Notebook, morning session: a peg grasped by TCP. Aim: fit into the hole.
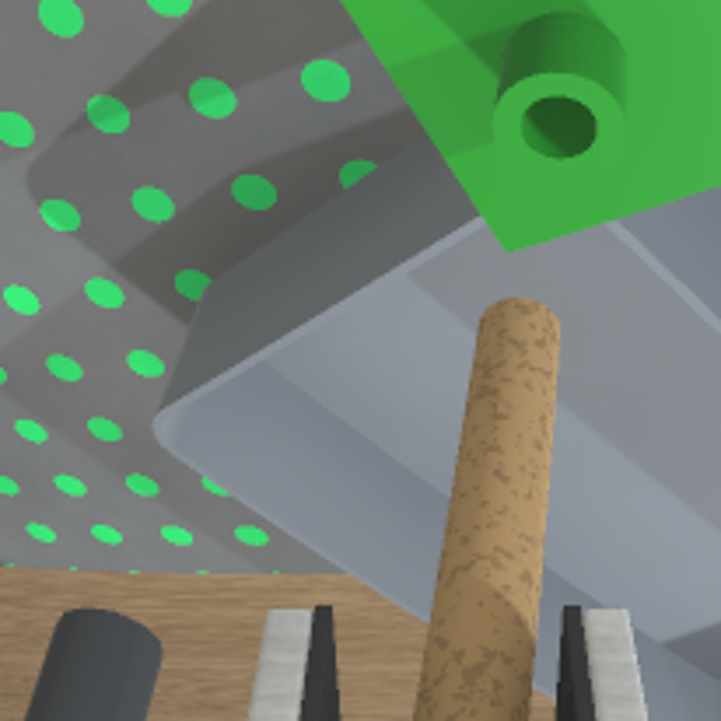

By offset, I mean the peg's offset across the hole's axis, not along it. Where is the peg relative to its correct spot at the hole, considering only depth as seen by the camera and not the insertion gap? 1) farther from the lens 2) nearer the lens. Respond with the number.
1
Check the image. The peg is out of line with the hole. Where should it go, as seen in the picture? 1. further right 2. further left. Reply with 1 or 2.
1
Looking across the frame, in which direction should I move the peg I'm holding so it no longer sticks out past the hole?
To the right.
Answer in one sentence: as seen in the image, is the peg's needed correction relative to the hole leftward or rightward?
Its needed correction is rightward.
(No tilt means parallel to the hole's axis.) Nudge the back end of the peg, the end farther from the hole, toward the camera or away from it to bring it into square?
Away from it
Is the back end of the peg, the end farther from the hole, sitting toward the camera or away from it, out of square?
Toward the camera
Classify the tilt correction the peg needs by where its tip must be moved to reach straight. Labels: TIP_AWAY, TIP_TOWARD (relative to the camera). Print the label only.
TIP_TOWARD
